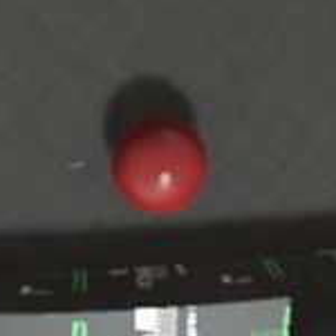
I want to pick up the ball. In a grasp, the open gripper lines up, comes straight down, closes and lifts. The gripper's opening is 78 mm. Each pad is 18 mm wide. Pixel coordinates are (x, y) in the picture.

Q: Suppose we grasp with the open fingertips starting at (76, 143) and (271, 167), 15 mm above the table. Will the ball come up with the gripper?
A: Yes
